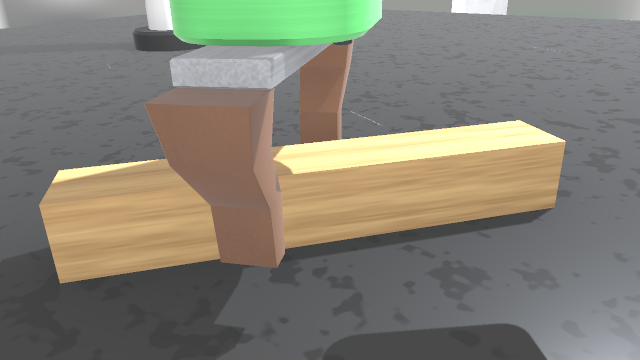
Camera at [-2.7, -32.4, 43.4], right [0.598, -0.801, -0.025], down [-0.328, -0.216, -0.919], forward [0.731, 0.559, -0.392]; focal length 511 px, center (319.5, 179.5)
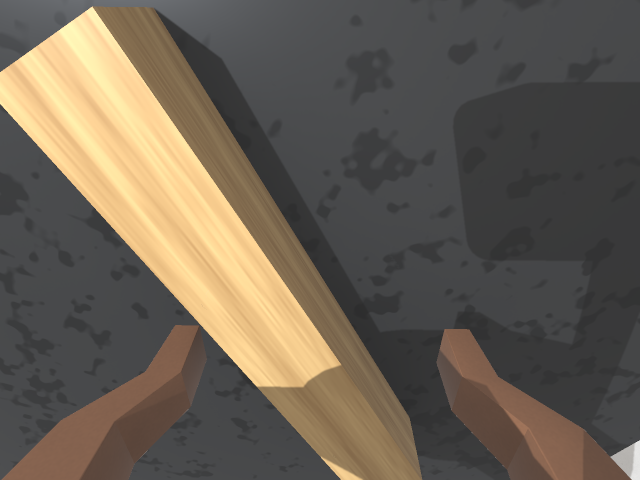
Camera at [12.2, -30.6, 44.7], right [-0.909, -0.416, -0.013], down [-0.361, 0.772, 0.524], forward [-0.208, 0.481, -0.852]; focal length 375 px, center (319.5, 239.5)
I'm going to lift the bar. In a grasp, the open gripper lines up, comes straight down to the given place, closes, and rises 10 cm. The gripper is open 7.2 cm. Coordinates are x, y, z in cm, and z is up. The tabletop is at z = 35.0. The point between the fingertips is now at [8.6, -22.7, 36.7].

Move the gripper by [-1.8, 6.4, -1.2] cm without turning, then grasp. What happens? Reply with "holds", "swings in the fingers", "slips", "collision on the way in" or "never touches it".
collision on the way in

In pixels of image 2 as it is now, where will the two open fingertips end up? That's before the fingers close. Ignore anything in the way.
[212, 429] and [382, 432]

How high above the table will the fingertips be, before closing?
0.4 cm
